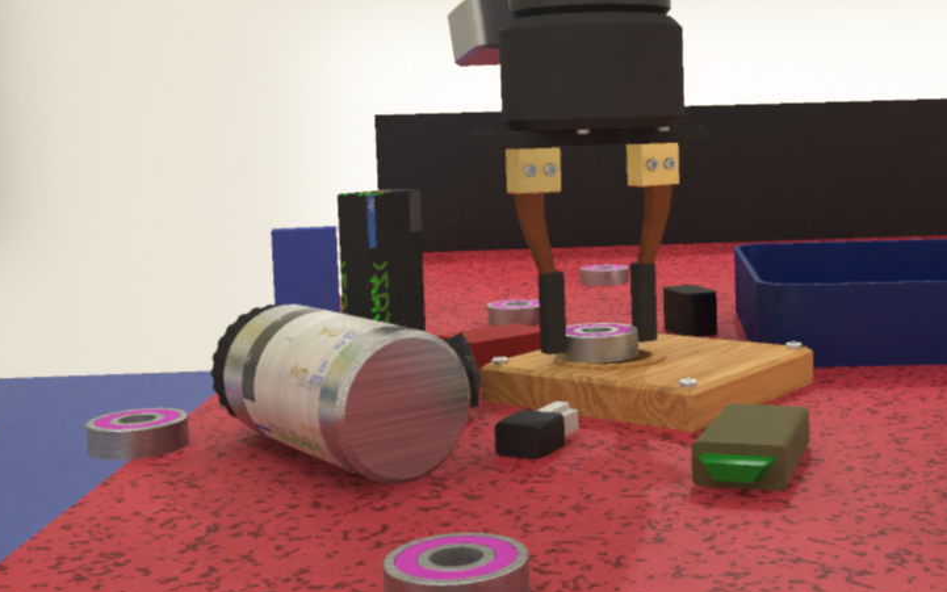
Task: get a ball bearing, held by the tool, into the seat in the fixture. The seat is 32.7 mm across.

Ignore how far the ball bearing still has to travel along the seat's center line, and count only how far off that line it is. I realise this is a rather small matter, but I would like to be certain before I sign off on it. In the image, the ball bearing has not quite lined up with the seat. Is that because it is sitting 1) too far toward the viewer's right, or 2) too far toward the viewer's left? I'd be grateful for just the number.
2
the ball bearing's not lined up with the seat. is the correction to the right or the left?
to the right
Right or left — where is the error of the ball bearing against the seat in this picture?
Left
